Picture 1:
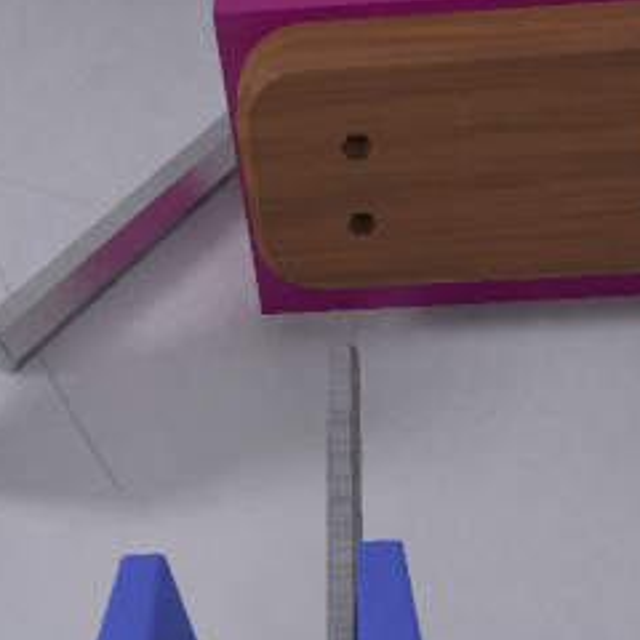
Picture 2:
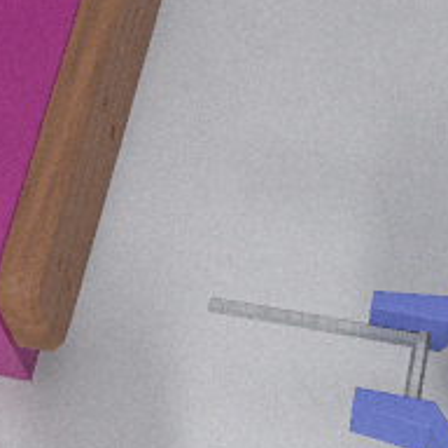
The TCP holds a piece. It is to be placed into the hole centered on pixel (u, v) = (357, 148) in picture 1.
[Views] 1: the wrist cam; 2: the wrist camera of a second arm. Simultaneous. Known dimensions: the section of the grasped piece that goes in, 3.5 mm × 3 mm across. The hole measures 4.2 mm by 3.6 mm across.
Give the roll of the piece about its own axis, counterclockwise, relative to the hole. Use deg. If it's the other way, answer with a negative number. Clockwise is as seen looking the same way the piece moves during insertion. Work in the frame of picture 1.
2
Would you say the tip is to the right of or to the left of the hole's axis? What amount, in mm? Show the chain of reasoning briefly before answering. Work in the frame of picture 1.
Tip at [343, 351], hole at [357, 148]
Gap along the axis ≈ 32.4 mm
Pushed straight in, it lands at [344, 177]
Its miss has a component of 12.7 px left
Scale that way ≈ 7.93 px/mm
Offset = 12.7 / 7.93 = 1.6 mm
=> 1.6 mm left
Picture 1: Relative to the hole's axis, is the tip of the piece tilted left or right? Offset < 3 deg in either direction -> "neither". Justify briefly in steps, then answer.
Tip at [343, 351]
30 mm back along its center line: [344, 570]
If it were straight, that would be at [341, 570]
The difference has a component of 3.0 px right
At about 10.6 px/mm, that's 3.0 / 10.6 = 0.3 mm
Its rear end leans asin(0.3 / 30) = 1° that way, so its tip points left
=> neither
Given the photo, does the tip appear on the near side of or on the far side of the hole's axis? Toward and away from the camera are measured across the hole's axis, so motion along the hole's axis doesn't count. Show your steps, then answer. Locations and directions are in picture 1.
Picture 1: tip at [343, 351], hole at [357, 148]
Picture 2: tip at [210, 304], hole at [60, 261]
Let g be the gap along the axis, d the offset away from picture 1's camera, and s the offset to the right in picture 1
s ≈ -1.6 mm
In picture 1 it looks 21.0 mm out along the axis: 0.54 g + 0.84 d + 0.01 s = 21.0
In picture 2 it looks 32.0 mm out along the axis: 0.97 g + 0.23 d + 0.12 s = 32.0
Solving: g = 32.2 mm, d = 4.3 mm
=> Far side
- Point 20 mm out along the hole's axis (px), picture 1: [357, 250]
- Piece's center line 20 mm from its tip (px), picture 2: [303, 320]
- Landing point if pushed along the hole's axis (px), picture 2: [61, 277]
